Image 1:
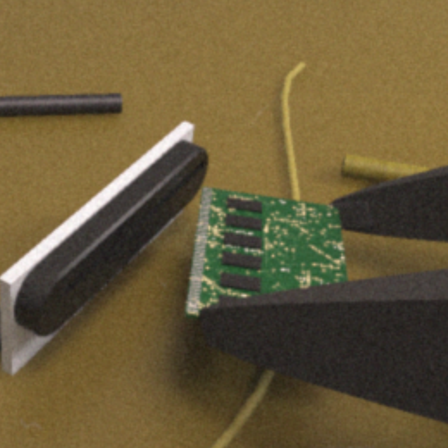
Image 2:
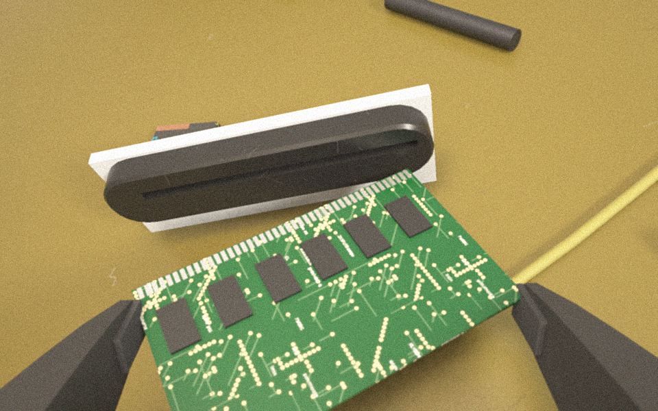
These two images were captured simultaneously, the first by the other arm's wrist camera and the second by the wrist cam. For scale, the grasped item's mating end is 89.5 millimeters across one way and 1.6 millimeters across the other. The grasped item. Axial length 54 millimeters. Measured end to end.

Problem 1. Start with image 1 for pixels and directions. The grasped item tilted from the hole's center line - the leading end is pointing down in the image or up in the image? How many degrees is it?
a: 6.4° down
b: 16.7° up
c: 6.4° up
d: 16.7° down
d
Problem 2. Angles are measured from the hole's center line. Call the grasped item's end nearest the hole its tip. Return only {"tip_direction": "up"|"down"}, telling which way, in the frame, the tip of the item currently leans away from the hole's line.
{"tip_direction": "down"}
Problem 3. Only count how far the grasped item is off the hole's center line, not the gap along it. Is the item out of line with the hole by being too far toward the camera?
No
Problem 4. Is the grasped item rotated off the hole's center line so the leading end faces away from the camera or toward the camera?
toward
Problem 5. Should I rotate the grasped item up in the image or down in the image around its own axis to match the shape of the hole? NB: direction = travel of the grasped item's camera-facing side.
down
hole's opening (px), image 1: (140, 222)
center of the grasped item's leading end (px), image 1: (194, 244)
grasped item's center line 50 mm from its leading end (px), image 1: (335, 265)
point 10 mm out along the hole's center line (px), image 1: (163, 233)
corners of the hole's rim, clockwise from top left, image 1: (64, 289), (204, 159), (203, 167), (64, 297)
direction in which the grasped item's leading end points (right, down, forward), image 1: [-0.99, -0.15, 0.02]
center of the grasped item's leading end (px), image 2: (281, 225)
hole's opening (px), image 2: (275, 171)
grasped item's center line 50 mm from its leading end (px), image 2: (370, 367)
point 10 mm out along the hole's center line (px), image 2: (275, 195)
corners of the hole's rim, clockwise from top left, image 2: (140, 193), (417, 139), (417, 148), (146, 199)
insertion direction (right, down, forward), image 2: [-0.07, -0.80, 0.60]
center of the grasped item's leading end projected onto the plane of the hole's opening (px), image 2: (280, 170)
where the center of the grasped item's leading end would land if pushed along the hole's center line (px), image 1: (142, 220)
